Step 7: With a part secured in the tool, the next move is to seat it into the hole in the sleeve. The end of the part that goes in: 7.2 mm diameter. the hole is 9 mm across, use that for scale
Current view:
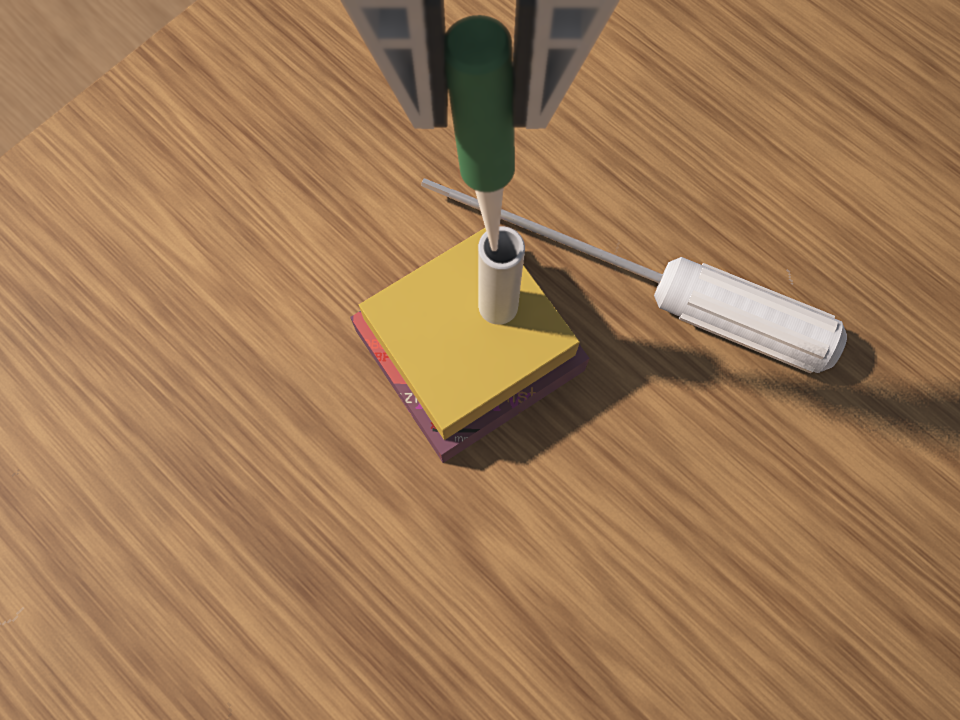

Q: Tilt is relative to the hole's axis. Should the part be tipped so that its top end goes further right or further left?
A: right

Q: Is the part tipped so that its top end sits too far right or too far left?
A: left

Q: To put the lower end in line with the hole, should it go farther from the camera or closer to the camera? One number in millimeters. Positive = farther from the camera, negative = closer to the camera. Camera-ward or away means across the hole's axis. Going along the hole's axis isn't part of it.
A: 1.1

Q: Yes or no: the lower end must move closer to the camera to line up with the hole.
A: No

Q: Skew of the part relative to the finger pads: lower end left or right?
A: Right
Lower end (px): [494, 248]
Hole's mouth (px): [501, 246]
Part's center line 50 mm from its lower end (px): [485, 141]
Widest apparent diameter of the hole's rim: 36 px
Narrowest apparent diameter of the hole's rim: 33 px
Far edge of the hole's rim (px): [502, 230]
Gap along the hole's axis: 1.3 mm
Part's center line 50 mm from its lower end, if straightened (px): [498, 141]
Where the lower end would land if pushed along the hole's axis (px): [494, 250]
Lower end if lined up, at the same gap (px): [501, 244]
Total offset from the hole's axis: 2.1 mm
